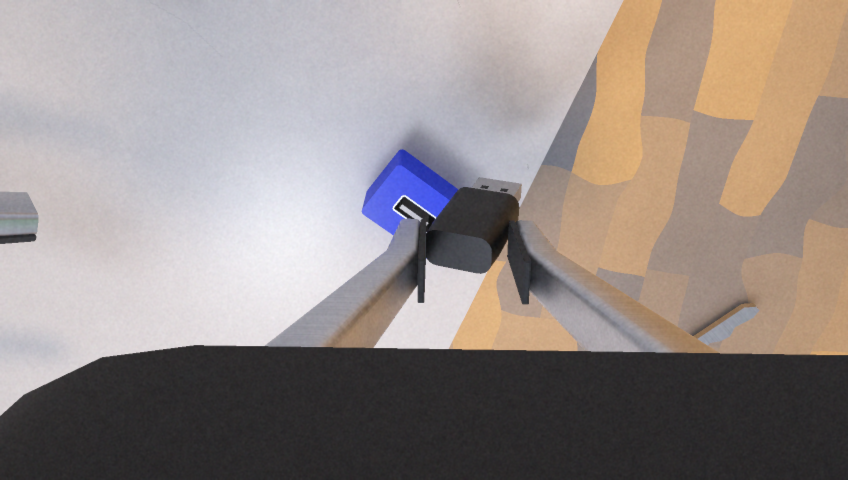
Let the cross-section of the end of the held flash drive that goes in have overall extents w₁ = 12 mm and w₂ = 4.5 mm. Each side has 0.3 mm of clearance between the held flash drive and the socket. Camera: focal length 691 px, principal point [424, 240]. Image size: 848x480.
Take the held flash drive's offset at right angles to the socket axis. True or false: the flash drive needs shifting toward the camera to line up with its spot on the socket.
False

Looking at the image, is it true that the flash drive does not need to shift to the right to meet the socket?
Yes

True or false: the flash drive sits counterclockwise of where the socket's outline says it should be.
True.

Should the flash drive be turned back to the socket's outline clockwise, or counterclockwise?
clockwise

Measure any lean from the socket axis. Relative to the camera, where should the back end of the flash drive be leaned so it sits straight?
Toward the camera

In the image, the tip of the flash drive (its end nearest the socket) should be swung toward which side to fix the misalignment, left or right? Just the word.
left
